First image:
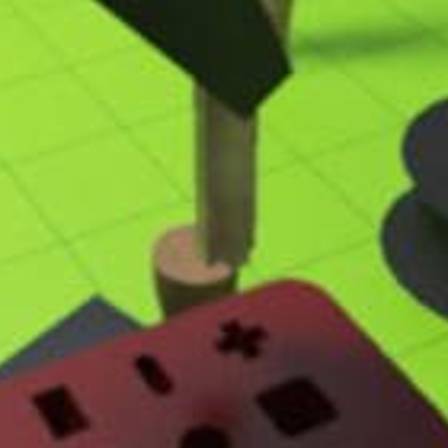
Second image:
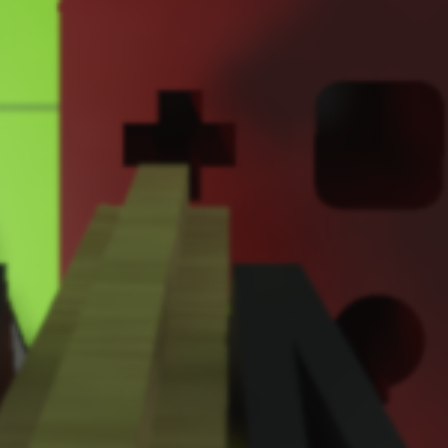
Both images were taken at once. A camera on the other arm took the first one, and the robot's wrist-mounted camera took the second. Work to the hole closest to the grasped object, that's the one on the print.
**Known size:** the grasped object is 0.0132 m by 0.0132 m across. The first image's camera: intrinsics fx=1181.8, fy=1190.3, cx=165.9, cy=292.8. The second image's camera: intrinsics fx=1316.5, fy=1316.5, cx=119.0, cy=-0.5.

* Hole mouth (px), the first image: (241, 339)
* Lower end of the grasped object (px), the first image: (226, 255)
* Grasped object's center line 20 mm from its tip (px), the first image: (226, 181)
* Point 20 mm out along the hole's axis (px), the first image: (246, 278)
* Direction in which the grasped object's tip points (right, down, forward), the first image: [0.03, 0.78, 0.62]
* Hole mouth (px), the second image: (179, 145)
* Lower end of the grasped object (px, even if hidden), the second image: (163, 228)
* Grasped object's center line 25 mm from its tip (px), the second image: (148, 297)
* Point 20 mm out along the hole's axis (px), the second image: (188, 176)
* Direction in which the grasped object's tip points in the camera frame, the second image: [0.09, -0.05, 0.99]
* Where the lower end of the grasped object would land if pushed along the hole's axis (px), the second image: (156, 178)
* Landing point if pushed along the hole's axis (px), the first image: (221, 338)

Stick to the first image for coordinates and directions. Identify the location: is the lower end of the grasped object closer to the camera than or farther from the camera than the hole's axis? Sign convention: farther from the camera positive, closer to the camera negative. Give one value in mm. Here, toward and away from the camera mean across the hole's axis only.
0.1

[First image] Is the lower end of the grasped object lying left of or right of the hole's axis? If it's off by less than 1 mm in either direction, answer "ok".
Left

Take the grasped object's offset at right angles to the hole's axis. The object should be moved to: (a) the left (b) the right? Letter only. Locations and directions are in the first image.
b

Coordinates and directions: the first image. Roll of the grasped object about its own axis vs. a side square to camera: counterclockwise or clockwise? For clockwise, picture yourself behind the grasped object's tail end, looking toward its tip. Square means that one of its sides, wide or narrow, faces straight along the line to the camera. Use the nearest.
Counterclockwise

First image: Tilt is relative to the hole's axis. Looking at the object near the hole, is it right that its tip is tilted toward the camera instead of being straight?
Yes

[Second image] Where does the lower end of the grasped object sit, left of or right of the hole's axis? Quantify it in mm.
2.8 mm left

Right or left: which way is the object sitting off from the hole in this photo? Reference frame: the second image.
left
